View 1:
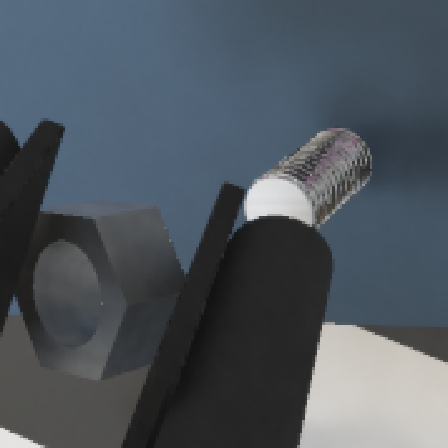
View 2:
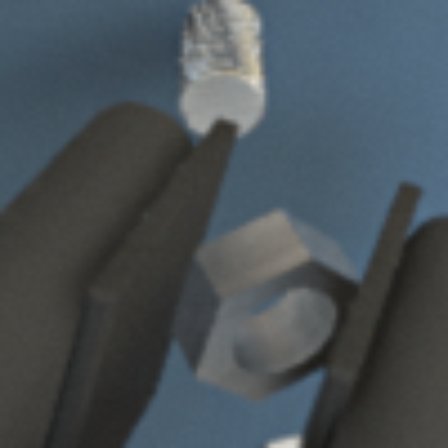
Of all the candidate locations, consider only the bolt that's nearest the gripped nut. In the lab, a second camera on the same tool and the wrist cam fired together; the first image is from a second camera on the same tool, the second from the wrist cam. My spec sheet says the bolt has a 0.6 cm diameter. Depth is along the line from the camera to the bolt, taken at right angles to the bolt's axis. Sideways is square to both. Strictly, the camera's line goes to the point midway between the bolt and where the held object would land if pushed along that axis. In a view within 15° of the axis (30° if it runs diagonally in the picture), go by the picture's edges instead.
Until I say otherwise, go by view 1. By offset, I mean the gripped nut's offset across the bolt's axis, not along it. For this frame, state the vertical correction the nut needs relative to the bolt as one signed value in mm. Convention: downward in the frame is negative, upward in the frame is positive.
-3 mm
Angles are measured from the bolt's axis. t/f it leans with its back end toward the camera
false
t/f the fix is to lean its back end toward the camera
true
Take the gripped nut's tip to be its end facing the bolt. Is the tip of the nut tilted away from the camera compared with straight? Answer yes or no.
no
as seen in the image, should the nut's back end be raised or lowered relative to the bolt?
it should be lowered.
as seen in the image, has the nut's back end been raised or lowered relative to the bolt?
it's been raised.
